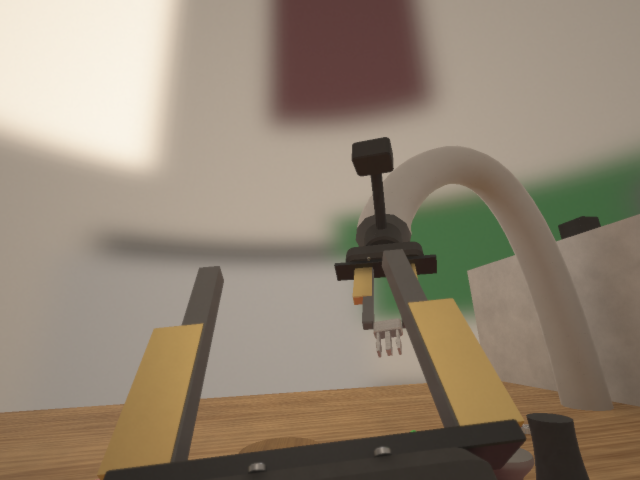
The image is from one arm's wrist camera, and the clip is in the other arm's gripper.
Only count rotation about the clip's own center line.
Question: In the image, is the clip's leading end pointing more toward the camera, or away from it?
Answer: toward

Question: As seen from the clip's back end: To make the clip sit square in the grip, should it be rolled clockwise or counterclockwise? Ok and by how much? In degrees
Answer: 8 degrees counterclockwise
